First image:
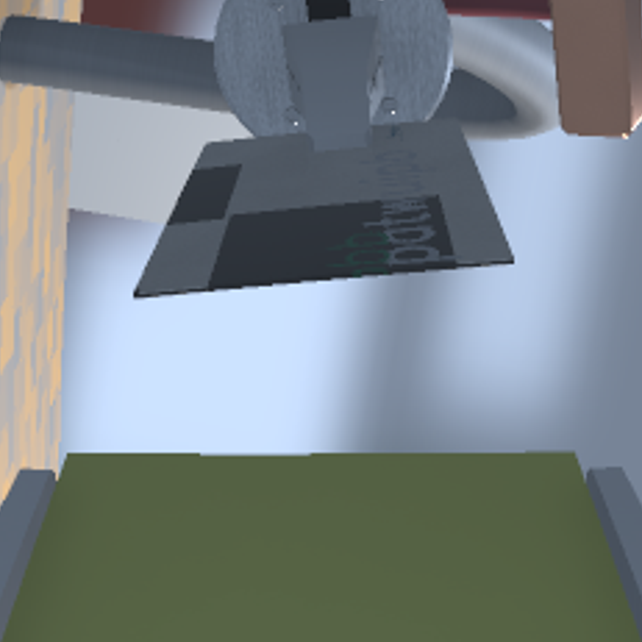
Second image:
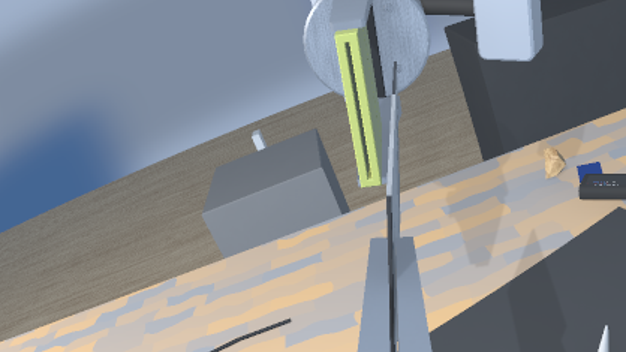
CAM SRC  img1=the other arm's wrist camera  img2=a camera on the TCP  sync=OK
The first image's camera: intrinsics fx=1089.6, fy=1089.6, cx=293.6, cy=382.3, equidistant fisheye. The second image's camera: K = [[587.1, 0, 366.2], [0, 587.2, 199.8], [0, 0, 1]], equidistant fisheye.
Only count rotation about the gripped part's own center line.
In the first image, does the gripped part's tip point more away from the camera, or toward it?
toward

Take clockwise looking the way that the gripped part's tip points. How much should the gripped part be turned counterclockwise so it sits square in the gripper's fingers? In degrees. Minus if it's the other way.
0

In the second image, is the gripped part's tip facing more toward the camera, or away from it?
away
